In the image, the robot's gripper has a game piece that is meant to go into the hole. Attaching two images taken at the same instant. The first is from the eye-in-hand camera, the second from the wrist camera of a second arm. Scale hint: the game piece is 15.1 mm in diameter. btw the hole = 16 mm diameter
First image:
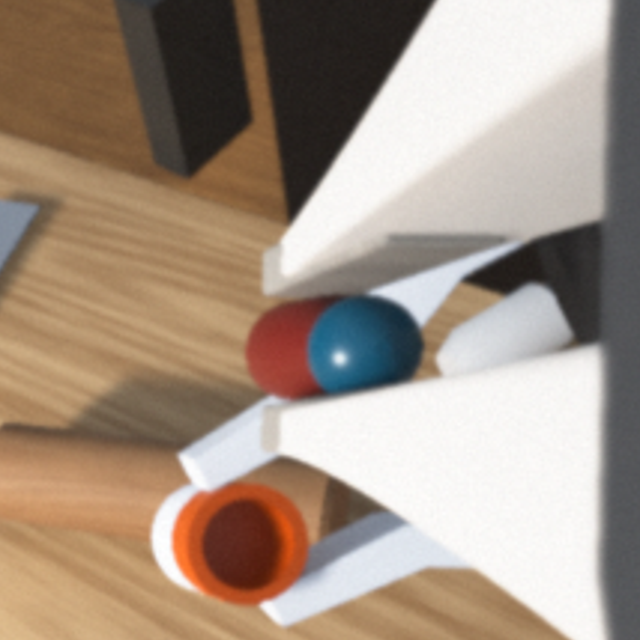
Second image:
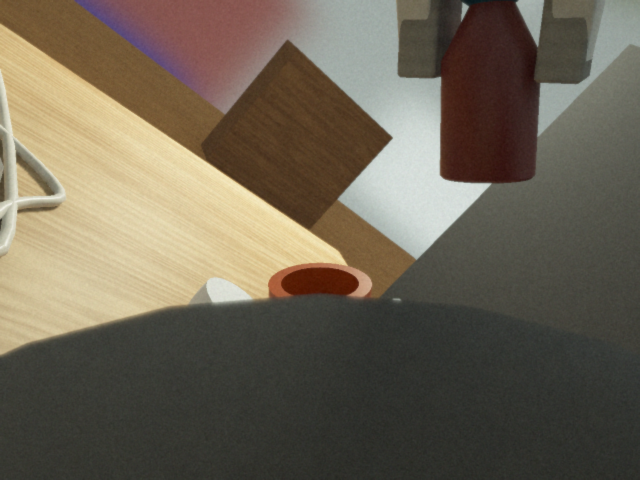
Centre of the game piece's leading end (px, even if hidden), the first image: (295, 351)
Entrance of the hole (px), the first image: (247, 544)
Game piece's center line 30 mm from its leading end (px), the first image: (358, 349)
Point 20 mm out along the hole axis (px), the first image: (287, 552)
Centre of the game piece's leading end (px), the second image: (486, 177)
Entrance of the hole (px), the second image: (320, 282)
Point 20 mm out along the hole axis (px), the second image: (320, 187)
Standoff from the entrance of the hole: 26 mm
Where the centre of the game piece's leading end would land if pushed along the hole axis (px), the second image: (471, 315)
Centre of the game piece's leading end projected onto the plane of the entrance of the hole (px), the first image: (243, 365)

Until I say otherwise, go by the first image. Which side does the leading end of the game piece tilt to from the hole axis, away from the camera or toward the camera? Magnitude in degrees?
Away, 5°

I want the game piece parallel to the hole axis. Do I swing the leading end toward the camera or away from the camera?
Toward

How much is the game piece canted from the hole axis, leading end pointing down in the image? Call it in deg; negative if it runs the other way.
-5

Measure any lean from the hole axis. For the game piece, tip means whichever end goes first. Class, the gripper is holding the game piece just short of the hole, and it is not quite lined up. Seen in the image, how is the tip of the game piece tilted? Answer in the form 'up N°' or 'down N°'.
up 5°

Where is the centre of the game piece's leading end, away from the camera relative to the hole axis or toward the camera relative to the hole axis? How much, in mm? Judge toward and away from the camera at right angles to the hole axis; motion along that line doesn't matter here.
0 mm

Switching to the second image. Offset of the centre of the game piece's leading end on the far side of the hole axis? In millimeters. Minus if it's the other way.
-10

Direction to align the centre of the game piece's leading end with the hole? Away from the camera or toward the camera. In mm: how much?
Away, 10 mm

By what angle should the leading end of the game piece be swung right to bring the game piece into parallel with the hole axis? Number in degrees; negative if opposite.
-3
